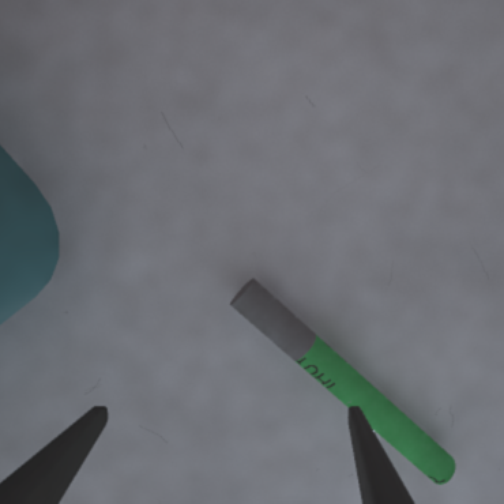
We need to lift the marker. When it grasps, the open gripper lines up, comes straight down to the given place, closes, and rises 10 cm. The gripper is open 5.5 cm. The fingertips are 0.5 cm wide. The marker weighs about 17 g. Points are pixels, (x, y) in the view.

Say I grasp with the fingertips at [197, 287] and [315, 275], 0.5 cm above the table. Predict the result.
It slips out as the fingers close.
